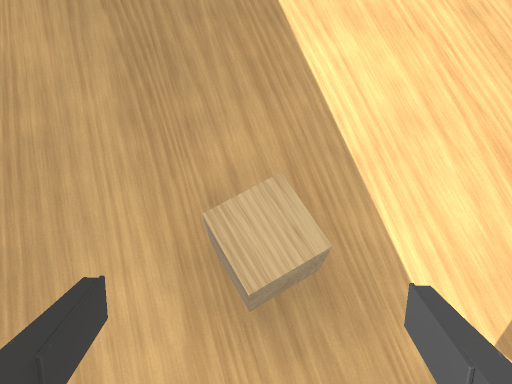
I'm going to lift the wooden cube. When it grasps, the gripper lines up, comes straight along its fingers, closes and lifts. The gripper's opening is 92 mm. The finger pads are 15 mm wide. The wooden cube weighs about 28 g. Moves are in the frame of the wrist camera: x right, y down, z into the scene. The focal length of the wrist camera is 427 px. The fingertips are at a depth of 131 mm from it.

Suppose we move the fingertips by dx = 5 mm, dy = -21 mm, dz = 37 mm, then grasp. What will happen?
It's held firmly, and lifts cleanly.

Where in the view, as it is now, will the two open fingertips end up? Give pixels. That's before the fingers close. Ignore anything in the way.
(152, 221) and (386, 226)
